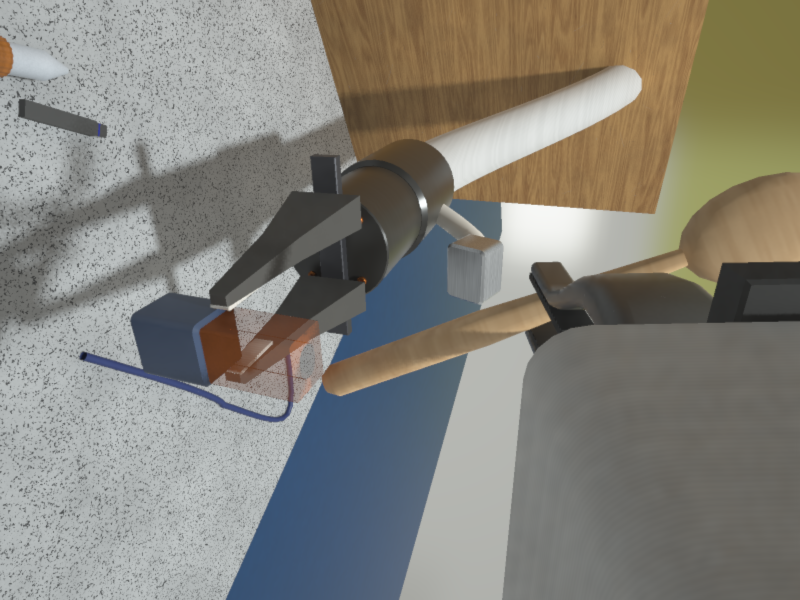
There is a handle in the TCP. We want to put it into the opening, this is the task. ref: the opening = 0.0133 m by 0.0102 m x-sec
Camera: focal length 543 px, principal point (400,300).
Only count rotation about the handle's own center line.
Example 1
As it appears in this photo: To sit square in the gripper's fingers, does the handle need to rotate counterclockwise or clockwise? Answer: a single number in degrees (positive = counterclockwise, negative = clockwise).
20
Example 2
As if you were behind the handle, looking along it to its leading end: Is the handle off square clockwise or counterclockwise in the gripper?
clockwise
